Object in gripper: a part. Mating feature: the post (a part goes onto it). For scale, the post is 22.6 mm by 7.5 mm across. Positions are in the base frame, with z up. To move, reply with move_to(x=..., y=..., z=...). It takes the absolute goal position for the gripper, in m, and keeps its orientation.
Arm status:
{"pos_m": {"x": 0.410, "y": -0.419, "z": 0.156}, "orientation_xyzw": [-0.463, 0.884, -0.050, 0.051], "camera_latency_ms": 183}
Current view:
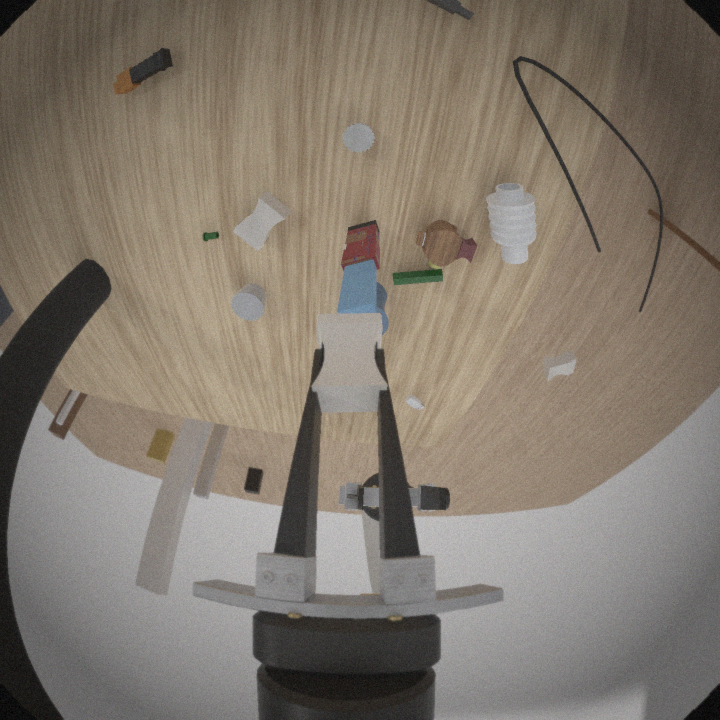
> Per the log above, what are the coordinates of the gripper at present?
{"x": 0.410, "y": -0.419, "z": 0.156}

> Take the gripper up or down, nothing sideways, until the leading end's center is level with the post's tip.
move_to(x=0.410, y=-0.419, z=0.137)

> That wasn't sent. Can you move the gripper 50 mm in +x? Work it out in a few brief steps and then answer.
Now at {"x": 0.410, "y": -0.419, "z": 0.156}
Move by {"x": 0.050, "y": 0.000, "z": 0.000}
x: 0.410 + 0.050 = 0.460
y: -0.419 + 0.000 = -0.419
z: 0.156 + 0.000 = 0.156
Answer: move_to(x=0.460, y=-0.419, z=0.156)
